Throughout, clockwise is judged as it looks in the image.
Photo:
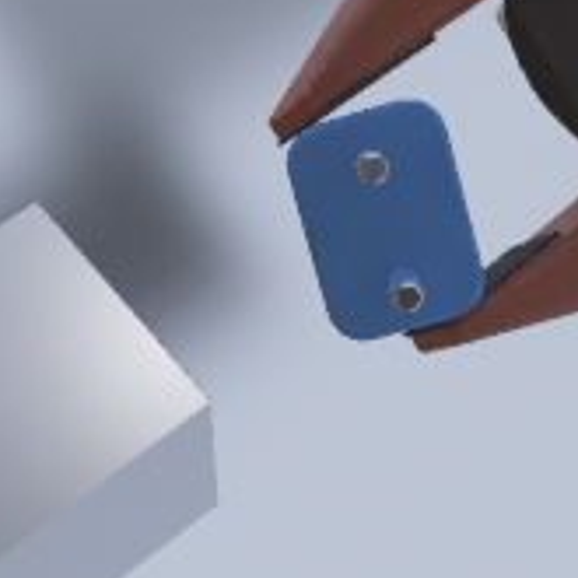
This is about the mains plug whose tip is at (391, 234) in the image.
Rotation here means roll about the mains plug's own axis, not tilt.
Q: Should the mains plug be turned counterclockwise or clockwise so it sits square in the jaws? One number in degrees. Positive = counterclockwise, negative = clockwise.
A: 18
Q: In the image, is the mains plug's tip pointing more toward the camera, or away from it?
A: Toward
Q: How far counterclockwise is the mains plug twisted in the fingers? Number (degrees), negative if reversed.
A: -18
